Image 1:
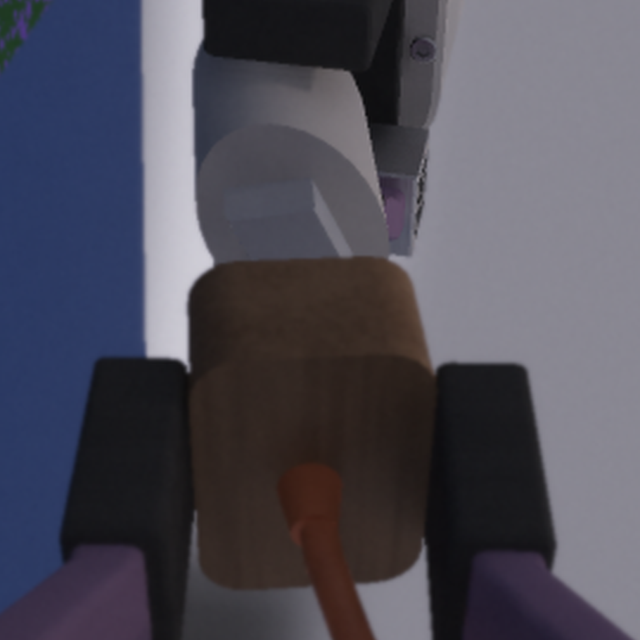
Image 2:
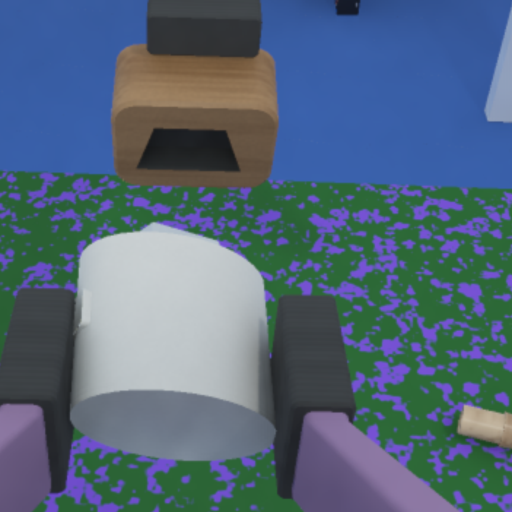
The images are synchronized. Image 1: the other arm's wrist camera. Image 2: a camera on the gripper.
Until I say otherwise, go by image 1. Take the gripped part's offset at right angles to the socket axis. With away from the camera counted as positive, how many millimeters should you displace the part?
-2.6 mm
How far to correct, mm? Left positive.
1.8 mm
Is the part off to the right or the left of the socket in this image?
The right
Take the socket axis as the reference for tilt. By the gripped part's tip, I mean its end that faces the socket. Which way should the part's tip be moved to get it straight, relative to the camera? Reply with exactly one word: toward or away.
toward
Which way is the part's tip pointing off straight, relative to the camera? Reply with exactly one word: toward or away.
away
